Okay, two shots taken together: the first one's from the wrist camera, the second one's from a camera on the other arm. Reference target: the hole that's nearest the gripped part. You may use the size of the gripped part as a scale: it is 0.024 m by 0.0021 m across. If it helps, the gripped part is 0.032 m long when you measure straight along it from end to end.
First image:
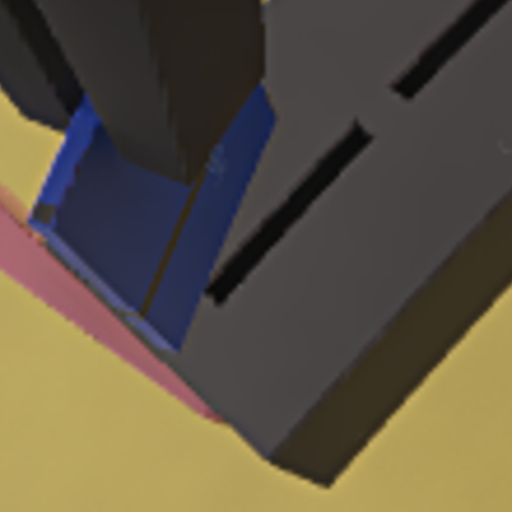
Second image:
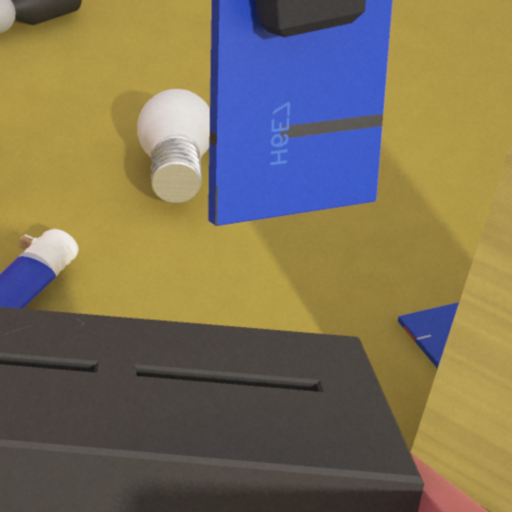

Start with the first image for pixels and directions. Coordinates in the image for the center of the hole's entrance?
[288, 212]
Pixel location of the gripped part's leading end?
[218, 230]
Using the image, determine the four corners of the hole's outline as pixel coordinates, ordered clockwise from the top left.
[356, 122], [373, 136], [220, 304], [204, 289]
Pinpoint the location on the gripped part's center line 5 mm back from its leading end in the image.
[204, 210]
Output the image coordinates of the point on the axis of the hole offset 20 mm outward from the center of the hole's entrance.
[232, 149]
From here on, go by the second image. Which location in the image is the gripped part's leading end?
[293, 211]
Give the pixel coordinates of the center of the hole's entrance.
[227, 377]
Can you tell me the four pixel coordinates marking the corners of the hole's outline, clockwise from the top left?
[136, 365], [317, 381], [320, 390], [136, 374]
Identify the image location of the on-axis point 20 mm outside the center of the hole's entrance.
[245, 239]
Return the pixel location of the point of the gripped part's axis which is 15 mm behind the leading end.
[299, 98]
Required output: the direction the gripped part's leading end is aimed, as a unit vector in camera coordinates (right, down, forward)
[0.03, 0.93, 0.37]
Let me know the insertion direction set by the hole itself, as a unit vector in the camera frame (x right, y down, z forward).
[-0.06, 0.92, 0.38]
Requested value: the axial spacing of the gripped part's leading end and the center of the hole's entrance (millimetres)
22.3
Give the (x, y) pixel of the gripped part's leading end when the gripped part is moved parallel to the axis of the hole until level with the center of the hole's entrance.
[271, 362]
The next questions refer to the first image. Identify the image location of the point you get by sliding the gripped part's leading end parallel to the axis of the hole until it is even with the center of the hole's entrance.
[283, 290]
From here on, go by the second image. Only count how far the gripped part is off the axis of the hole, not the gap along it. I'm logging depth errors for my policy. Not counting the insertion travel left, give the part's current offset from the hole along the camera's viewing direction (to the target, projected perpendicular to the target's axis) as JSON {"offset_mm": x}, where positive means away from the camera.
{"offset_mm": 6.8}
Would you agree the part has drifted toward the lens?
No
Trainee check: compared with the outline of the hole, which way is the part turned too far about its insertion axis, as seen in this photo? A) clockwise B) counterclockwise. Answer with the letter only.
B
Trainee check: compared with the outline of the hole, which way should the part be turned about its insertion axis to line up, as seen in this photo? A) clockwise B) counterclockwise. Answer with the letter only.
A
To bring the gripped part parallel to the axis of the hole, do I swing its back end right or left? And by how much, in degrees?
5° right
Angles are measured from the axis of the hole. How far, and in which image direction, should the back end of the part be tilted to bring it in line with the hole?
5° to the right
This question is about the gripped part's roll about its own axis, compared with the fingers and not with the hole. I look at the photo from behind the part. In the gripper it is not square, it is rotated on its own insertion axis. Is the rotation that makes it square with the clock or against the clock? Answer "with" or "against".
with
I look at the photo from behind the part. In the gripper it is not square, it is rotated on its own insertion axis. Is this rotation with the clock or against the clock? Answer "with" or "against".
against
